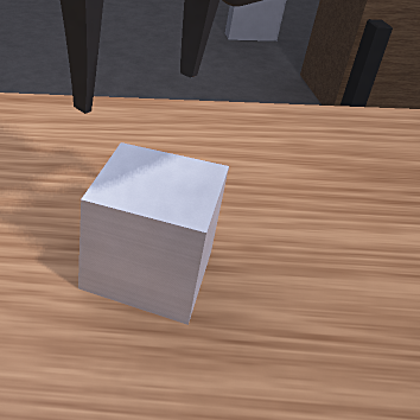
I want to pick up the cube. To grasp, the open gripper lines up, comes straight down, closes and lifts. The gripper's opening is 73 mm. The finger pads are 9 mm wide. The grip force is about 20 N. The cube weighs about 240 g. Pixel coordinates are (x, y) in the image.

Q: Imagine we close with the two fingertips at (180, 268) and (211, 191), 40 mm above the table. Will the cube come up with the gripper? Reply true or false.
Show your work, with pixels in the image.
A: Way in: clear.
The fingers overlap it by 24 mm from their tips.
Width at the pads: 63 mm
Once gripped, the pads press on it head-on.
Weight: about 240 g
Center of mass: (152, 228), 24 mm horizontally from the middle of where it's gripped
The pads can hold that.
Answer: true
